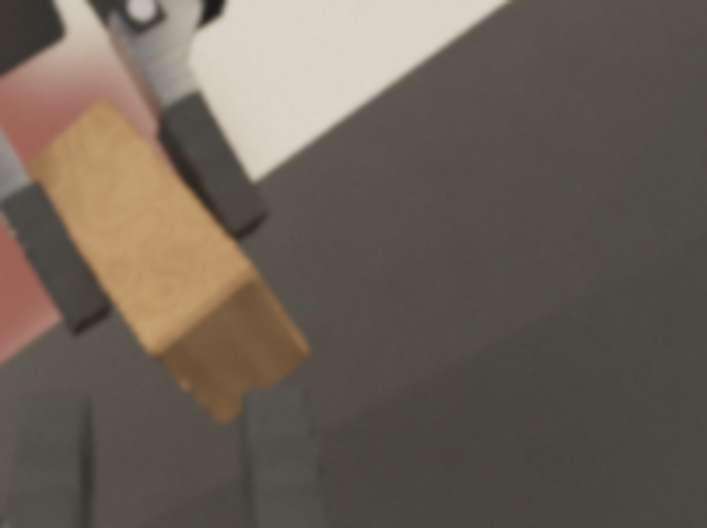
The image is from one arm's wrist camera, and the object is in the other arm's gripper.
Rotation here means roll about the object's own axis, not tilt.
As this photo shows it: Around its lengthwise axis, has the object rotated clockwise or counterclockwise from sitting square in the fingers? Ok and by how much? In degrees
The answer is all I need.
Counterclockwise, 14.8°

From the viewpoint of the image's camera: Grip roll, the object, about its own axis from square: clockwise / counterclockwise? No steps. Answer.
Counterclockwise

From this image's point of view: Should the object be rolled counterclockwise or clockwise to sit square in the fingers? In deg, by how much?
Clockwise, 14.8°

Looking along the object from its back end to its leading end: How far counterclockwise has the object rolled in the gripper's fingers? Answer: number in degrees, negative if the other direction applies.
-14.8
